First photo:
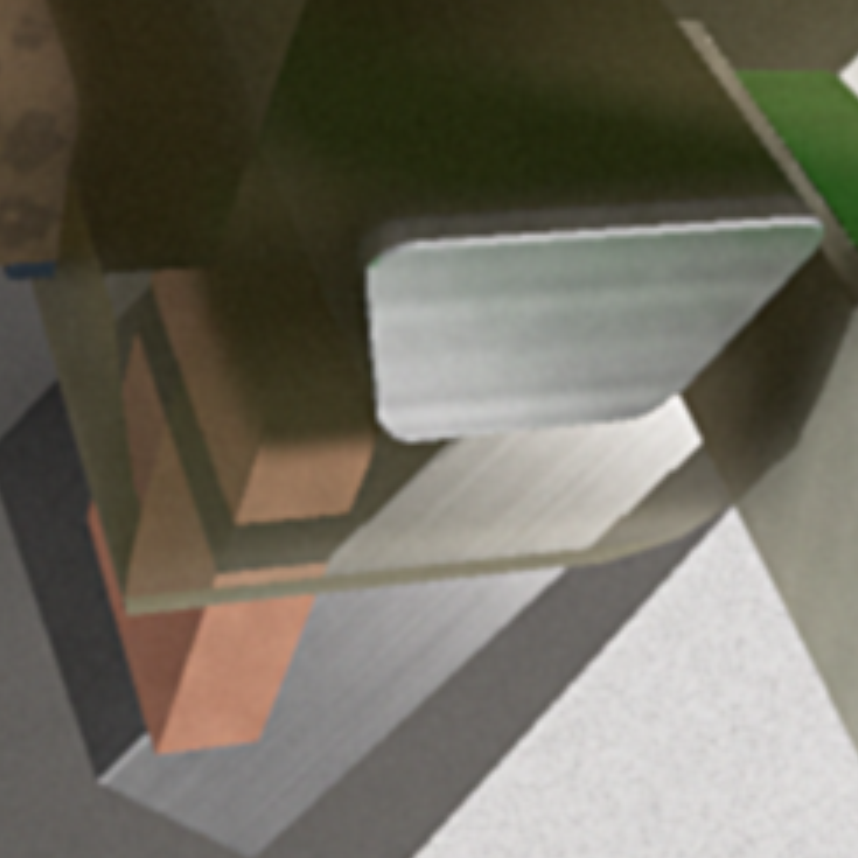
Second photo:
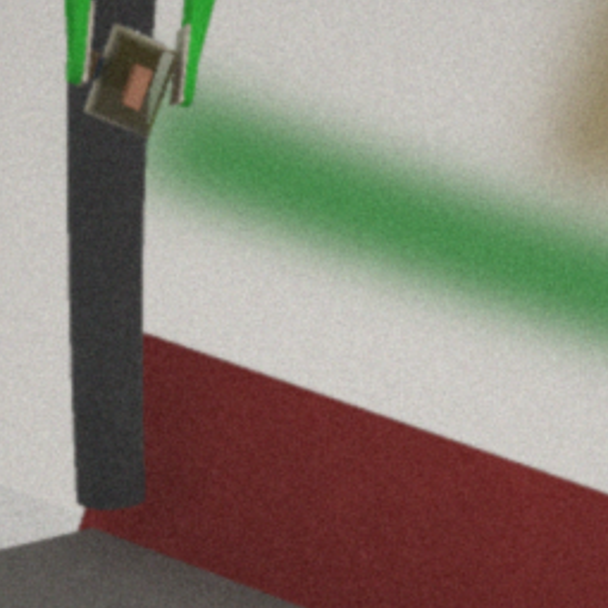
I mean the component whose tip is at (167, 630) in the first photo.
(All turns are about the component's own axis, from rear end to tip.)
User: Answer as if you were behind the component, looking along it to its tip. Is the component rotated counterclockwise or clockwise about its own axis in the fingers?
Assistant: Counterclockwise
